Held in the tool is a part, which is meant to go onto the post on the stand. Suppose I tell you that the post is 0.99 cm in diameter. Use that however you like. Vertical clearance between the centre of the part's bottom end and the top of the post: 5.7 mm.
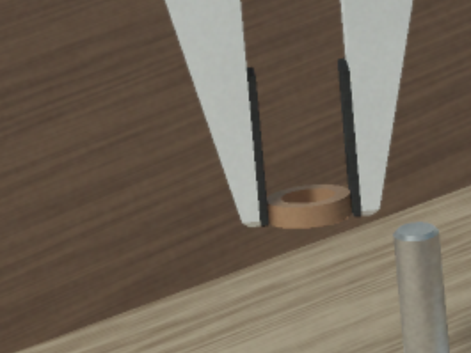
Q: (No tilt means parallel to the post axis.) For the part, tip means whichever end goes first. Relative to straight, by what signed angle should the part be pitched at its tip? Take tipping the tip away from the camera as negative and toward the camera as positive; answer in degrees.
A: -5°
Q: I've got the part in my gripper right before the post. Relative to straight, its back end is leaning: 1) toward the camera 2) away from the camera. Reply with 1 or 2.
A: 2
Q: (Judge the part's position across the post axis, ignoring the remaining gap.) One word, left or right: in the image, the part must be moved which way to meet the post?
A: right
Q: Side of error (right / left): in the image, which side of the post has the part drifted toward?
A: Left
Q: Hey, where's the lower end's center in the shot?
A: x=310, y=217
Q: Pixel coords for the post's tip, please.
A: x=415, y=228
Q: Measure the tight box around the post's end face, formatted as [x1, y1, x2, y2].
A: [397, 222, 434, 235]
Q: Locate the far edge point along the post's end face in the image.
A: x=414, y=222
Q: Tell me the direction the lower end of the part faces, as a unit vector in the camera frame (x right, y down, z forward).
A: [0.10, 0.99, 0.13]
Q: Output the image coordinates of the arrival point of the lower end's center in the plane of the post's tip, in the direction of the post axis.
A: x=312, y=242
